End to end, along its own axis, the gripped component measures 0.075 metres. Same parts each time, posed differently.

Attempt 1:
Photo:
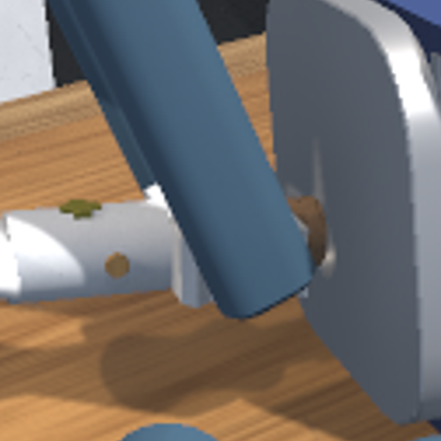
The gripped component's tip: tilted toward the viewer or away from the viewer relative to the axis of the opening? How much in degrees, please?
Away, 2 degrees

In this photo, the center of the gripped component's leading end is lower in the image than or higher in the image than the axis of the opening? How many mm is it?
Higher, 1.6 mm
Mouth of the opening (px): (321, 239)
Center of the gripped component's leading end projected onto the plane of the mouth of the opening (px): (320, 230)
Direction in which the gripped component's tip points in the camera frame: [0.96, -0.06, 0.27]

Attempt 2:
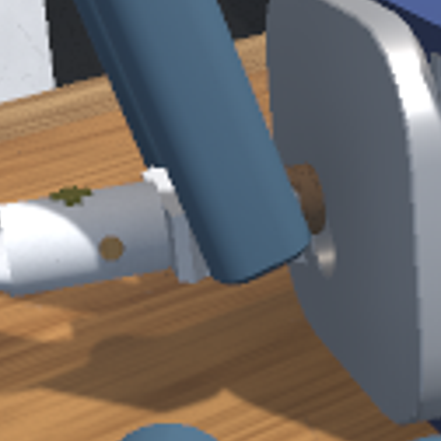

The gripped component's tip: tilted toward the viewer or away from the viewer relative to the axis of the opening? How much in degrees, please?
Toward, 2 degrees

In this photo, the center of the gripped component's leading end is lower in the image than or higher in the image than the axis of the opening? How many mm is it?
Higher, 7.4 mm
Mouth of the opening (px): (321, 239)
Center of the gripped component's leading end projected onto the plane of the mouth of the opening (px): (319, 197)
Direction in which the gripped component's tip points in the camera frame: [0.97, -0.15, 0.21]

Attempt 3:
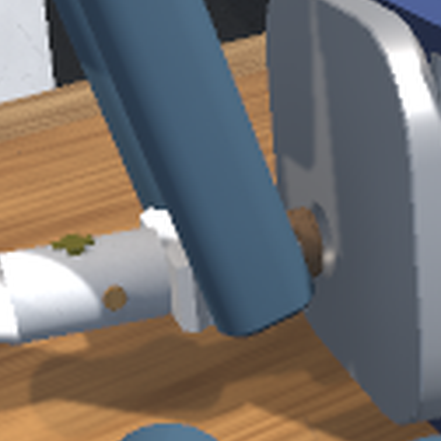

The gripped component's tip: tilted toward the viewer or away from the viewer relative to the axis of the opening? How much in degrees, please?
0 degrees

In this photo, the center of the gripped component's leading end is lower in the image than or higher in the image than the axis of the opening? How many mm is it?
0.0 mm
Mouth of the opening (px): (321, 239)
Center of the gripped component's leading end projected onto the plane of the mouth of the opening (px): (321, 239)
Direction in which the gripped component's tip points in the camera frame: [0.96, -0.16, 0.24]

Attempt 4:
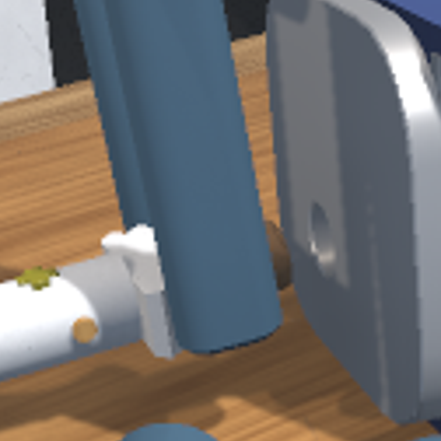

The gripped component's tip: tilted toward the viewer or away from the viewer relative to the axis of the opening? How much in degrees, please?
Away, 2 degrees

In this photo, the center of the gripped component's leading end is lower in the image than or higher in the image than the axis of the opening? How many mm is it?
Lower, 1.0 mm
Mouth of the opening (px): (321, 239)
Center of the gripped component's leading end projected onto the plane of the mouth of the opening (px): (325, 244)
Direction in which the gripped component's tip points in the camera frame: [0.93, -0.23, 0.28]

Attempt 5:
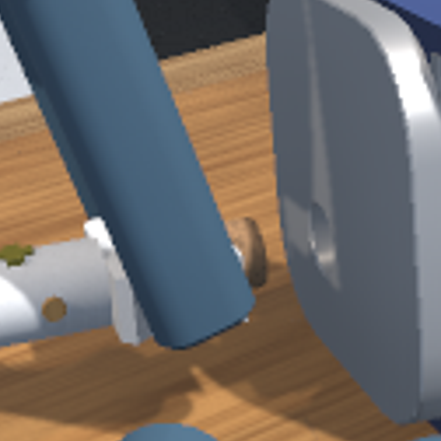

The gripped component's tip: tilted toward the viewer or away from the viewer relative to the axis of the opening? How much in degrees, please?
0 degrees

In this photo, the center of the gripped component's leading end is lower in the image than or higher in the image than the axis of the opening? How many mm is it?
0.0 mm
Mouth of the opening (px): (321, 239)
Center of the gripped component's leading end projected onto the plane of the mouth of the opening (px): (321, 239)
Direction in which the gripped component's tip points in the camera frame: [0.96, -0.16, 0.25]

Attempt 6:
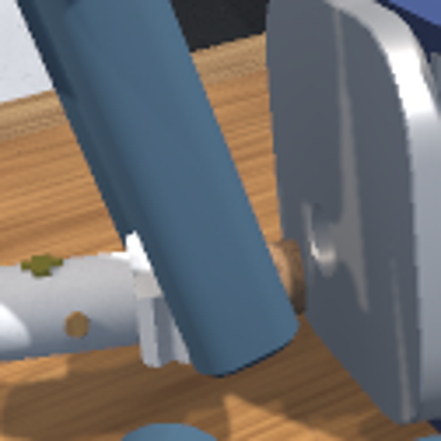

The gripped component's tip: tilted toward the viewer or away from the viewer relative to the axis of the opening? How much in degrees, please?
Toward, 8 degrees

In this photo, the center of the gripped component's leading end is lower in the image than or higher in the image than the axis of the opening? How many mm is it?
Lower, 5.5 mm
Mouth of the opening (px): (321, 239)
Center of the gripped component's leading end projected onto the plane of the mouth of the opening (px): (349, 266)
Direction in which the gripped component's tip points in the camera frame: [0.99, -0.11, 0.10]

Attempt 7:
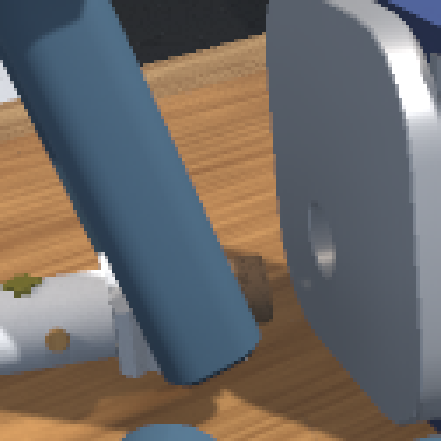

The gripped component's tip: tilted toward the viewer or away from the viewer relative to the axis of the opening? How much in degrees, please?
Toward, 5 degrees

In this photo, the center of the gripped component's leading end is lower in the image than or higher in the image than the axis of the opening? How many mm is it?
Lower, 6.5 mm
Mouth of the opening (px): (321, 239)
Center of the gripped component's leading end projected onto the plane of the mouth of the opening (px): (321, 276)
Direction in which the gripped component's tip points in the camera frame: [0.98, -0.14, 0.15]
